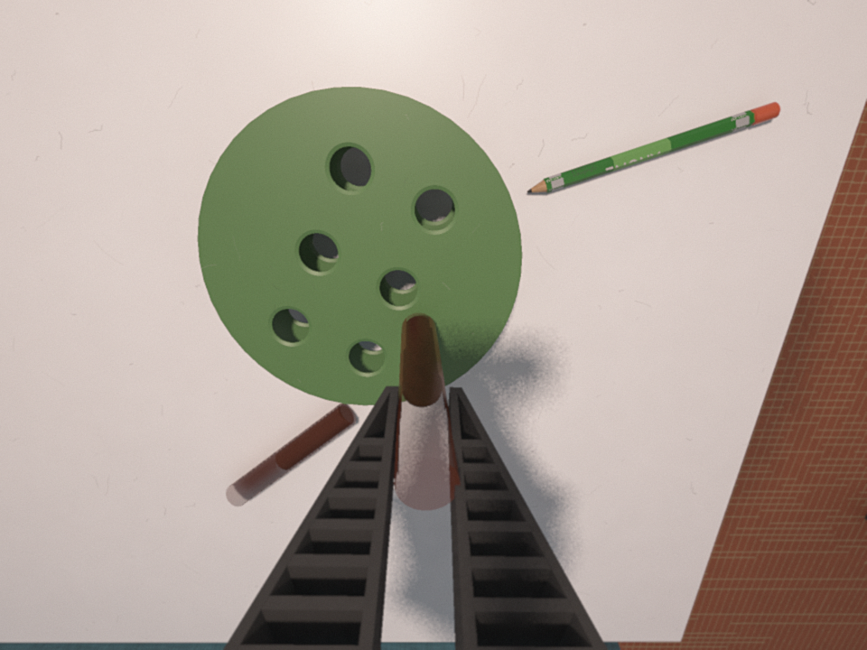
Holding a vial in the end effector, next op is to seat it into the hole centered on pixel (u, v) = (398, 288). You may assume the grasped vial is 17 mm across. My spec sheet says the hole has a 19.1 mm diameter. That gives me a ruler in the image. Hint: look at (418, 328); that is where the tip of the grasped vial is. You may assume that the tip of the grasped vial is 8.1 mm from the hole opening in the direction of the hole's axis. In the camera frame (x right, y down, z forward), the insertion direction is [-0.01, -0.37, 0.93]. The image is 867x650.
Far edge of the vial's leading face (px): (416, 342)
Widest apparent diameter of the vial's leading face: 31 px
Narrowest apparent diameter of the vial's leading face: 28 px
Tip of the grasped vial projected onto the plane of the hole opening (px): (419, 322)
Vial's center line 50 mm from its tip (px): (421, 375)
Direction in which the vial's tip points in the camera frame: [-0.05, -0.36, 0.93]
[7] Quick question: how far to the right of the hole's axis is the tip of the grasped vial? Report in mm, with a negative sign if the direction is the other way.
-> 12.5
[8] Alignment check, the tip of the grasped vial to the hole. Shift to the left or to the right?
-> Left
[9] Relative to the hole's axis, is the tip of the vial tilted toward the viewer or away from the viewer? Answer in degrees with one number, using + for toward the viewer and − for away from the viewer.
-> -1.2
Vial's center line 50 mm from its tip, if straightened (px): (415, 376)
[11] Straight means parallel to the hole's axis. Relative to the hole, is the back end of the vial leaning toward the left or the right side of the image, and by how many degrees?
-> Toward the right side, 2.3 degrees
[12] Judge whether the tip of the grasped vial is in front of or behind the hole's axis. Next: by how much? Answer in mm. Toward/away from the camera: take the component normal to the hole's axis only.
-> Behind, 16.2 mm
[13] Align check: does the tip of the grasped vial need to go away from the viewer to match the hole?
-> No
